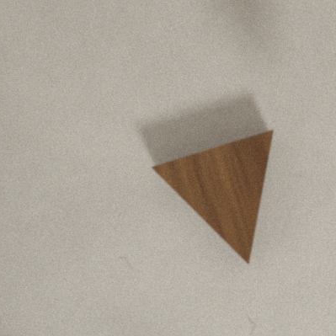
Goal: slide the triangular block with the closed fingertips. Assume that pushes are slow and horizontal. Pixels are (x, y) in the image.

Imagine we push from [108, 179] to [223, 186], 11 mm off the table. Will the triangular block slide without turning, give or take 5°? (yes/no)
no
